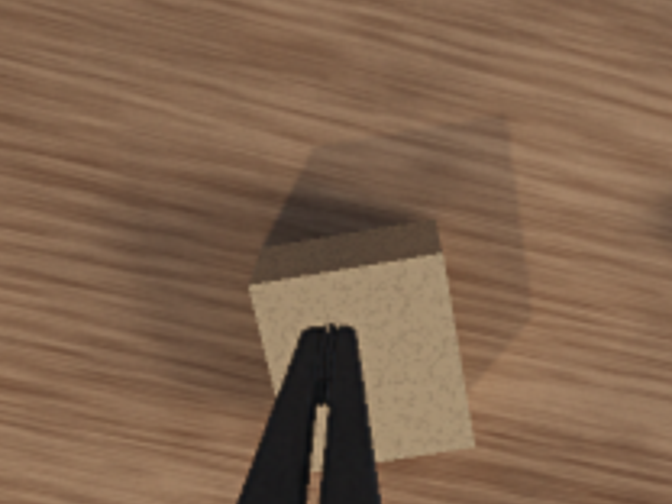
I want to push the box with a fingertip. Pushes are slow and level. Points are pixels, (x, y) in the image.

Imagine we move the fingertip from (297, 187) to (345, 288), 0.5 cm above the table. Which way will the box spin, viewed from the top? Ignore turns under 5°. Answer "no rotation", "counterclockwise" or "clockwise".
no rotation
